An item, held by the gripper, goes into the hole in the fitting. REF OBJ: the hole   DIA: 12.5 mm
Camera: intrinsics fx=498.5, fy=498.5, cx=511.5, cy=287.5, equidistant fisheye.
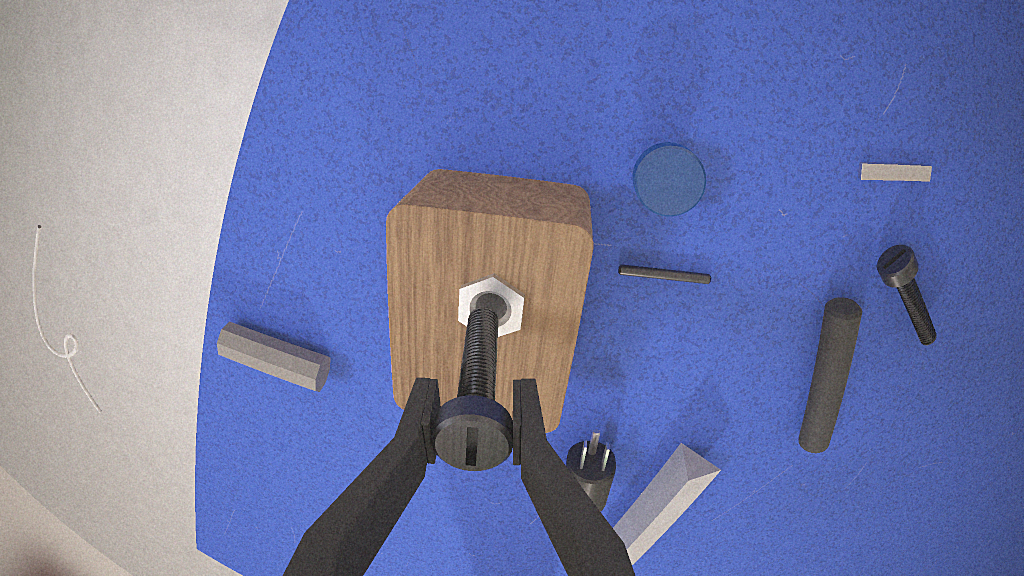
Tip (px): (483, 319)
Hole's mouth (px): (490, 309)
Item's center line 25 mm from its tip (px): (479, 357)
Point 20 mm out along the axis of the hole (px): (481, 338)
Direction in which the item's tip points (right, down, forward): [0.00, -0.47, 0.88]
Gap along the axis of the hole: 3 mm
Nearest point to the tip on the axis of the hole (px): (489, 313)
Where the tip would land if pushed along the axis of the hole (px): (484, 315)
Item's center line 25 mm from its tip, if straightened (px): (471, 357)
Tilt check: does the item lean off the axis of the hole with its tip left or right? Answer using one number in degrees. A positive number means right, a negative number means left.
-6.3
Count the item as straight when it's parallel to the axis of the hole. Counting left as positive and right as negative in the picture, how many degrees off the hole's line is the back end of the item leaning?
-6.3°
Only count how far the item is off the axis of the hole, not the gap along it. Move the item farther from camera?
No
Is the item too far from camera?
Yes
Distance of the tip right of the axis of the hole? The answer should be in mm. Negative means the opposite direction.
-1
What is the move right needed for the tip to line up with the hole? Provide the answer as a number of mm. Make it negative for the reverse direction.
1
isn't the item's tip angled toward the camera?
no
